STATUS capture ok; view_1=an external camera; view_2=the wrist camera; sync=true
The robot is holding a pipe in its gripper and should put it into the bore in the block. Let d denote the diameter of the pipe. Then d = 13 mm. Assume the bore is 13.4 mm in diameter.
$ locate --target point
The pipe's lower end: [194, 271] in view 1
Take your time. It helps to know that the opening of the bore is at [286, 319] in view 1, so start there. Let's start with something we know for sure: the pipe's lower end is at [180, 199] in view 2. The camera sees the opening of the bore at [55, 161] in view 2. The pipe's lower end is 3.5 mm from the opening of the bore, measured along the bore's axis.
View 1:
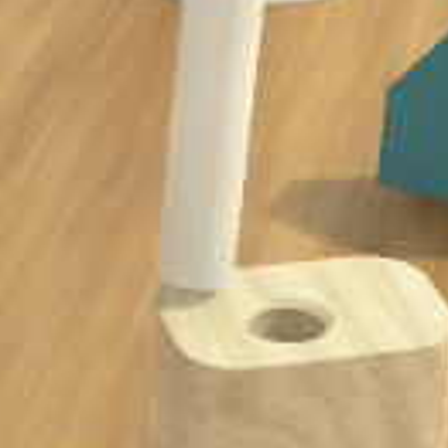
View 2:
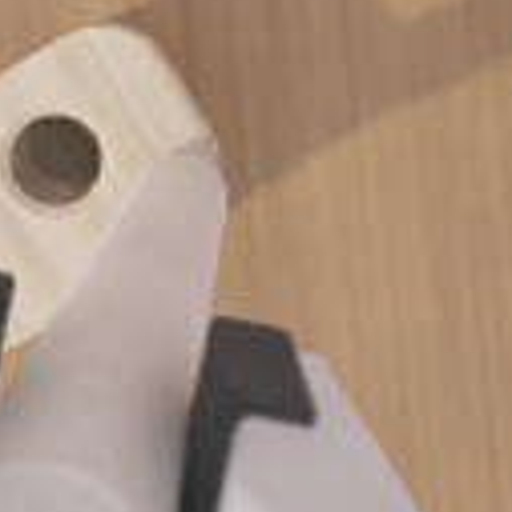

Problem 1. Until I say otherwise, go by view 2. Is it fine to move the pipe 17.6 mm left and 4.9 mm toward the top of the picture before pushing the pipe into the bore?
No. Tilt the pipe's rear end 4 degrees right, pivoting on its tip. Then make that move, and push it straight in.
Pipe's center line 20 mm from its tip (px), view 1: [205, 166]
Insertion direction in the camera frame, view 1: [-0.02, 0.91, 0.42]
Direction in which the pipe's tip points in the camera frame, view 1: [-0.09, 0.91, 0.41]
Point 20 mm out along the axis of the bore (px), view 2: [40, 179]
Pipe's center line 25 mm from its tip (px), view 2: [166, 233]
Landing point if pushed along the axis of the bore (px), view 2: [180, 195]
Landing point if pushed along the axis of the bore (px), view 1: [194, 290]
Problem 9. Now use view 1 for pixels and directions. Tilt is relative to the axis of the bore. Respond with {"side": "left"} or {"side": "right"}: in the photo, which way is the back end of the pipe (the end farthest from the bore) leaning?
{"side": "right"}
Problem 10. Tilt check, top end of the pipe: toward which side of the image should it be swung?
Left
